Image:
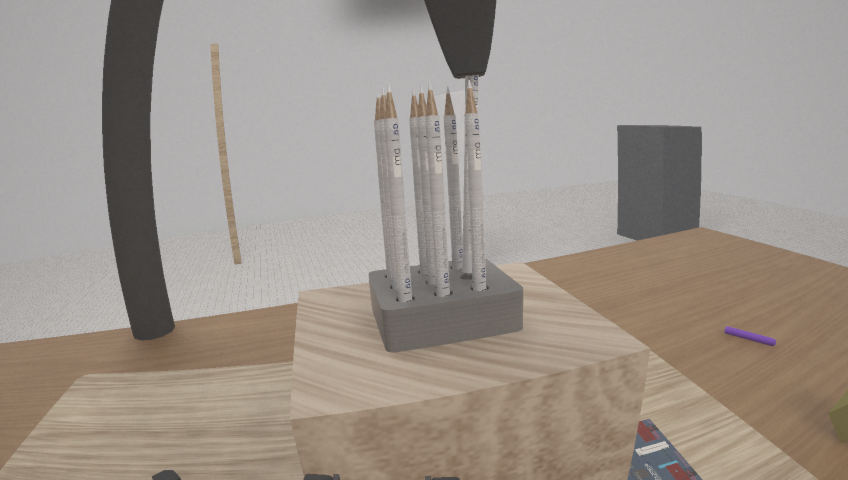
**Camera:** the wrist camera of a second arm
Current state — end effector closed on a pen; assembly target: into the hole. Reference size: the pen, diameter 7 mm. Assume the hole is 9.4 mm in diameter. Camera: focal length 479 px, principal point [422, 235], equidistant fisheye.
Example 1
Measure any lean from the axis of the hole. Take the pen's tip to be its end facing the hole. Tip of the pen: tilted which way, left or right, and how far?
4° to the left

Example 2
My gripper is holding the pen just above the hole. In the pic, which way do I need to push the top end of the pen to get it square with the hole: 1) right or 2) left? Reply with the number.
2

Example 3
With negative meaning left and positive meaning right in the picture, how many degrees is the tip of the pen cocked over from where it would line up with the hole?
-4°
